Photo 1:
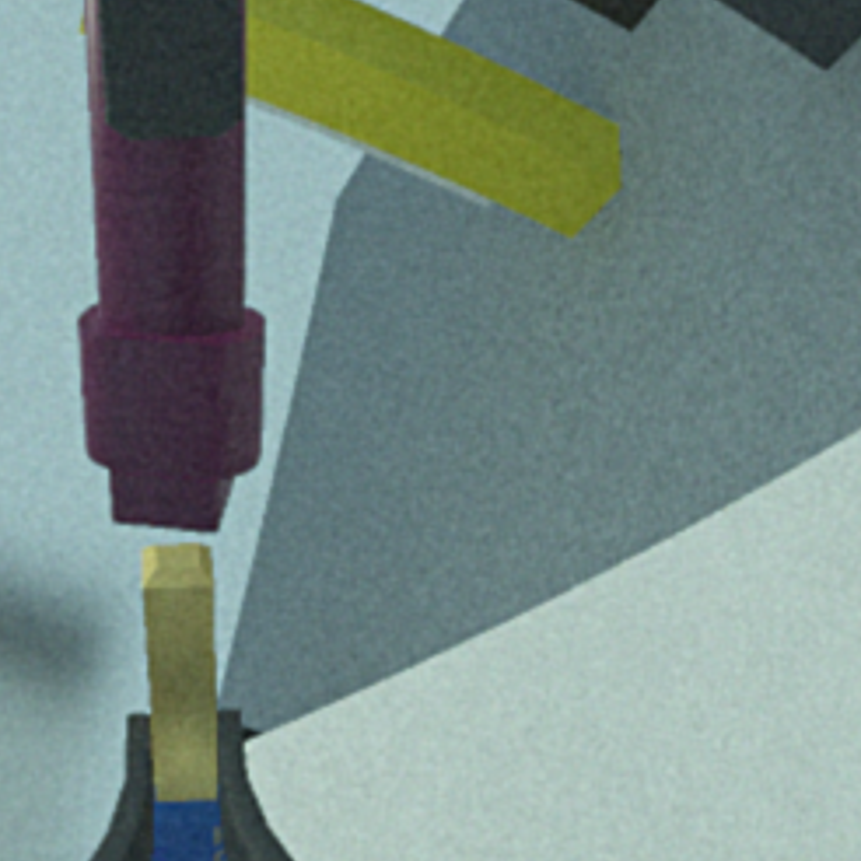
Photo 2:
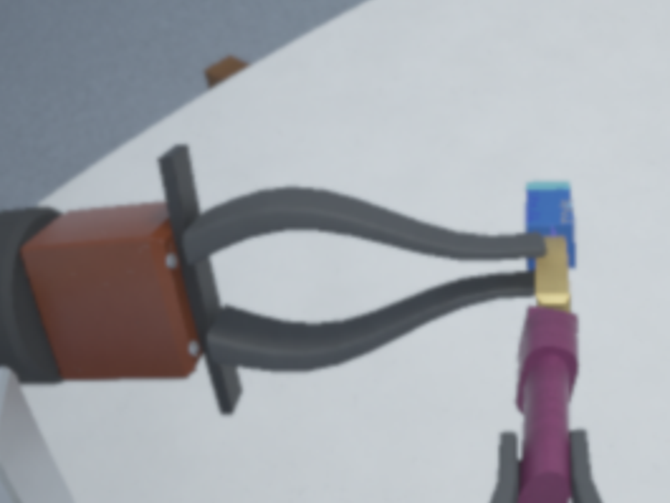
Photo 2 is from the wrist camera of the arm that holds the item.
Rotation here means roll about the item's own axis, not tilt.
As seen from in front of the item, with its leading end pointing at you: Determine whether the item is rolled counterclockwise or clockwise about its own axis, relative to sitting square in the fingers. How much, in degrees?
counterclockwise, 13 deg
